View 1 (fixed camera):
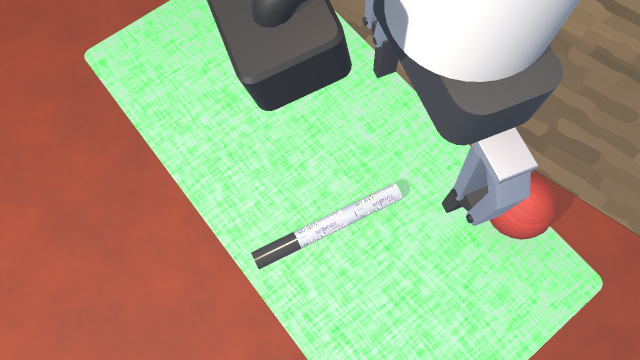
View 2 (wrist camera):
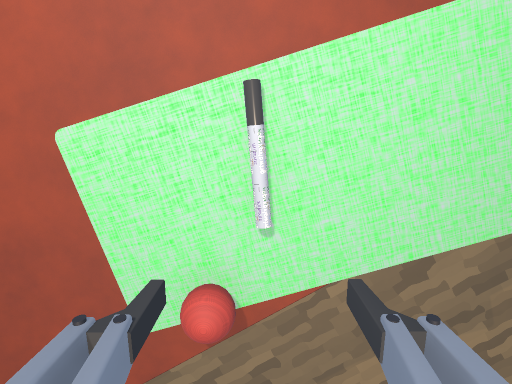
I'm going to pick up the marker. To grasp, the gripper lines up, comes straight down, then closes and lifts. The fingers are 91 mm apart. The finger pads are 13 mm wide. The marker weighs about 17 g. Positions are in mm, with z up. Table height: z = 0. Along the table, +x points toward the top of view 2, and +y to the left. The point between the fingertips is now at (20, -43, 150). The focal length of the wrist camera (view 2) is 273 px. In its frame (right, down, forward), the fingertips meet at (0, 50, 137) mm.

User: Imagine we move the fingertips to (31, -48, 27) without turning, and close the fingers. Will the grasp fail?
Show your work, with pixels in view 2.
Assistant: Open fingertips: (212, 208) and (309, 208)
Their height above the table: 27 mm
Way in: clear.
Between the pads: nothing. They close 11 mm short of it.
Answer: Yes.
